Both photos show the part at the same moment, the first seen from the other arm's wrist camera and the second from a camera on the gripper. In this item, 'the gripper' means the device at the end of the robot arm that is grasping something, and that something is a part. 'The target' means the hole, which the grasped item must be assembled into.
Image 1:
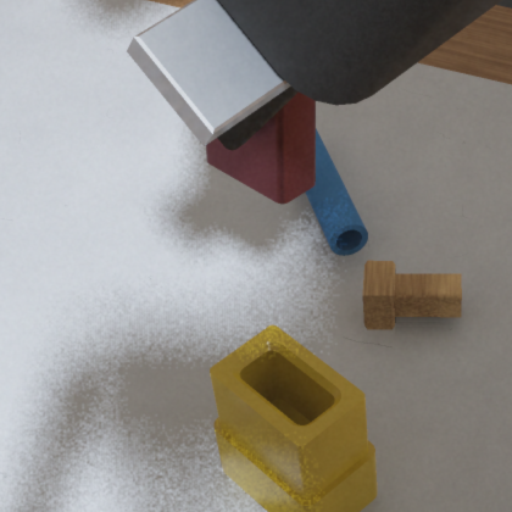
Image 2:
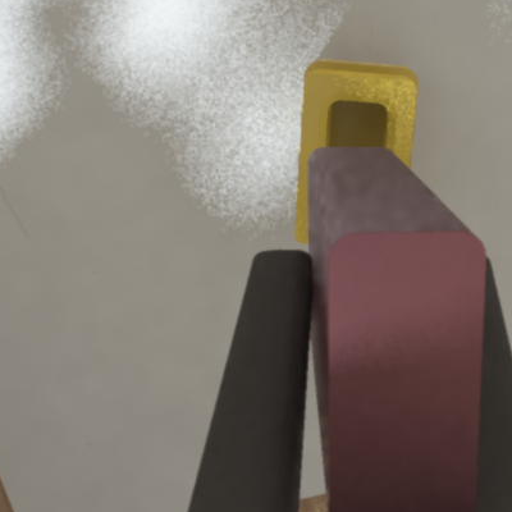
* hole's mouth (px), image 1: (286, 382)
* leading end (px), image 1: (260, 171)
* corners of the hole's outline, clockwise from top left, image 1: (234, 369), (271, 343), (339, 396), (301, 424)
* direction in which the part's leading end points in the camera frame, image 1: [0.01, 0.76, 0.65]
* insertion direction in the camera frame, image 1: [0.08, 0.70, 0.71]
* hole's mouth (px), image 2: (354, 164)
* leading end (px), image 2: (351, 241)
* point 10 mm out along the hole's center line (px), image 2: (353, 170)
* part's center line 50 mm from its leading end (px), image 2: (402, 386)
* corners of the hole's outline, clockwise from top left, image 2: (328, 99), (390, 104), (379, 226), (319, 221)
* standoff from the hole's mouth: 77.3 mm
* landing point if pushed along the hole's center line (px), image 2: (358, 162)
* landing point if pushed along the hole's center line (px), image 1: (287, 379)

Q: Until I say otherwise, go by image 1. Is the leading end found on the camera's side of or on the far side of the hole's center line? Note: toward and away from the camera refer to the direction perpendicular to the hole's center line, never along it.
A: far side

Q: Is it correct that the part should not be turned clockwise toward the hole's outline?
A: No

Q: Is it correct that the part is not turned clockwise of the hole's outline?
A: Yes

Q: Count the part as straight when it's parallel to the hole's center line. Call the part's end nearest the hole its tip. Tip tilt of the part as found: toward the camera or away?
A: As found, the tip is tilted 3.9° toward the camera.

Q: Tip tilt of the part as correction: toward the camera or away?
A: As correction, the tip should be tilted 3.9° away from the camera.

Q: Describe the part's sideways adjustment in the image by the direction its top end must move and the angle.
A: Left, 4.5°

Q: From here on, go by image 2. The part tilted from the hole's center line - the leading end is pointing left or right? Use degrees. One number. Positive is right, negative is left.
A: -6.0
